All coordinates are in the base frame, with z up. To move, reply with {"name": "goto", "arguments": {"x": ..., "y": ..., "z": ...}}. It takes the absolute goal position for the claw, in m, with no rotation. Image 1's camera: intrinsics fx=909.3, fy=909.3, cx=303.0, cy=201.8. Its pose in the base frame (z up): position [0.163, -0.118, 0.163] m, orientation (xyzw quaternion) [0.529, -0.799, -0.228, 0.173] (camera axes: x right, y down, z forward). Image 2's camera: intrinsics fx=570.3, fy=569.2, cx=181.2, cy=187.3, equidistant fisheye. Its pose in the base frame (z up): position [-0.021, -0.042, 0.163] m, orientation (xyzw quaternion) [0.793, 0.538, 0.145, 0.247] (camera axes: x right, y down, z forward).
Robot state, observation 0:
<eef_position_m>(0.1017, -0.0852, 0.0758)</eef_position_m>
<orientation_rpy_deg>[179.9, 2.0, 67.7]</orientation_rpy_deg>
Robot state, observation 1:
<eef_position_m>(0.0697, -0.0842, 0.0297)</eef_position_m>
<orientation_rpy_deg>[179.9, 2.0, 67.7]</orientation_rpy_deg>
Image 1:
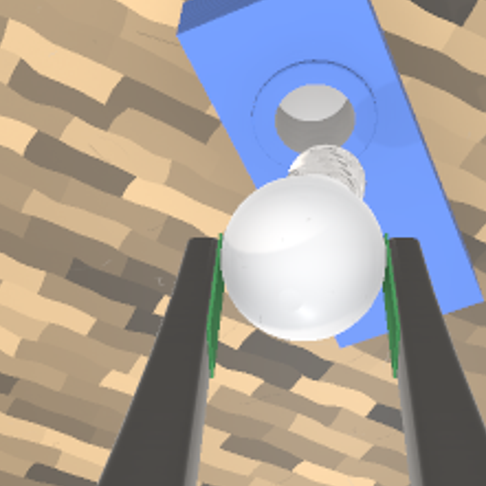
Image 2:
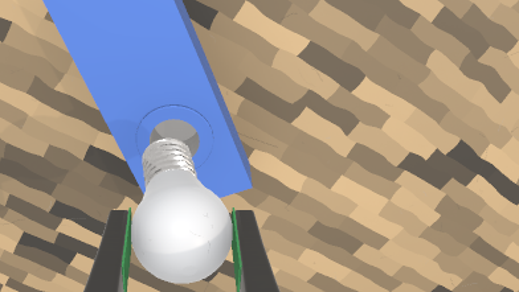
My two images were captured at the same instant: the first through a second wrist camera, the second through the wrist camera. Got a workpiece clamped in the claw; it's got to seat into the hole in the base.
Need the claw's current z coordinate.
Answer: 0.0297 m

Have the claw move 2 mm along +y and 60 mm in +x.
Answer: {"name": "goto", "arguments": {"x": 0.1297, "y": -0.0822, "z": 0.0297}}

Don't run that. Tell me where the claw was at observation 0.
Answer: (0.1017, -0.0852, 0.0758)

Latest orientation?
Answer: [179.9, 2.0, 67.7]

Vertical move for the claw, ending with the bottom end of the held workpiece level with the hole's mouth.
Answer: {"name": "goto", "arguments": {"x": 0.0697, "y": -0.0842, "z": 0.0110}}
